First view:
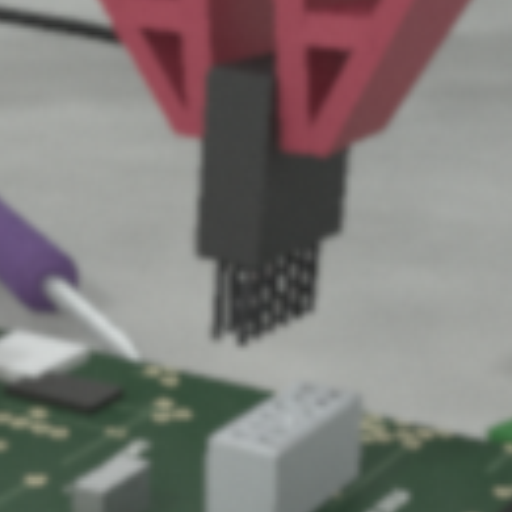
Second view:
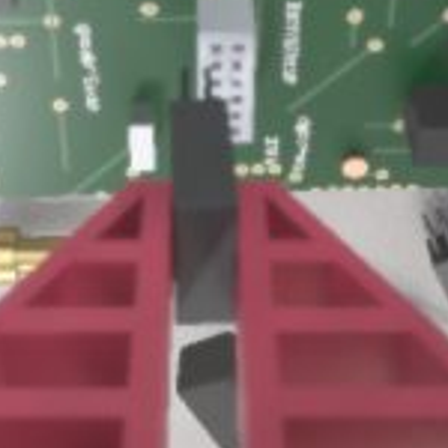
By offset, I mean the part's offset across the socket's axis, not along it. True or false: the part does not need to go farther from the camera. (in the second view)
False
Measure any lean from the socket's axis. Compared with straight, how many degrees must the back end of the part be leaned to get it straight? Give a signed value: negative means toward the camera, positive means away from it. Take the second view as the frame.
+2.4°
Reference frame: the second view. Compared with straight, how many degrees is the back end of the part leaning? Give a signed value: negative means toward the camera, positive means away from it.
-2.4°
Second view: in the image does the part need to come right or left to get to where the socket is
right
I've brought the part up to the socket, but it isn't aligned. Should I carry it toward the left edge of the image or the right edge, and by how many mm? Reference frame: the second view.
The right edge, 3.7 mm
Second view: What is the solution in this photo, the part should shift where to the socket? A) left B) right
B
